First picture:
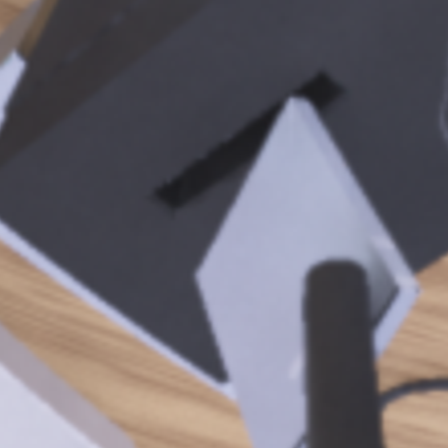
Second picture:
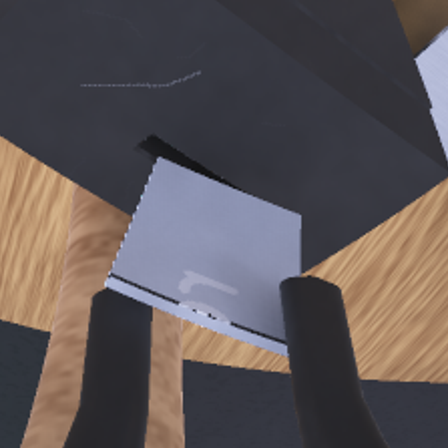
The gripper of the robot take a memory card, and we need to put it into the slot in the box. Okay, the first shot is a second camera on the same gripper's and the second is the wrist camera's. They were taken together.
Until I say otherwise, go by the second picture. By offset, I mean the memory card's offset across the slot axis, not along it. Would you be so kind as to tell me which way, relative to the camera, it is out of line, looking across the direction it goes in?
Toward the camera
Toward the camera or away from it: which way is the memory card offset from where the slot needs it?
Toward
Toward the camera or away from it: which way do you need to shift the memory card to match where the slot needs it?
Away
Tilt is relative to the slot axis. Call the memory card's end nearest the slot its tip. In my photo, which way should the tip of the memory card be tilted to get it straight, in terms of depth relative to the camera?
Toward the camera
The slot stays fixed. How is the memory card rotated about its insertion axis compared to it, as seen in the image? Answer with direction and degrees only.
counterclockwise 20 degrees
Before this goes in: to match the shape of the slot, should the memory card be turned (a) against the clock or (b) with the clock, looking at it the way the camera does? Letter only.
b
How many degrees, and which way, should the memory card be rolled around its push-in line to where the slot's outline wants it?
20° clockwise.
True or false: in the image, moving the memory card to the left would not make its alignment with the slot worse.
True
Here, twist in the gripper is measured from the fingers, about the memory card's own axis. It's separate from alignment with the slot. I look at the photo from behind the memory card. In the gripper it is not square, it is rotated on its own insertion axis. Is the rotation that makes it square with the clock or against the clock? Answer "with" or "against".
against
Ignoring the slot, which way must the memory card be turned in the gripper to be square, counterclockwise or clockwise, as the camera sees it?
It must be turned counterclockwise in the gripper.
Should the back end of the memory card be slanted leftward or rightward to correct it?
It should be slanted rightward.
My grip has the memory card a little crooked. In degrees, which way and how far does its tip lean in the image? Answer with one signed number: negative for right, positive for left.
-6°
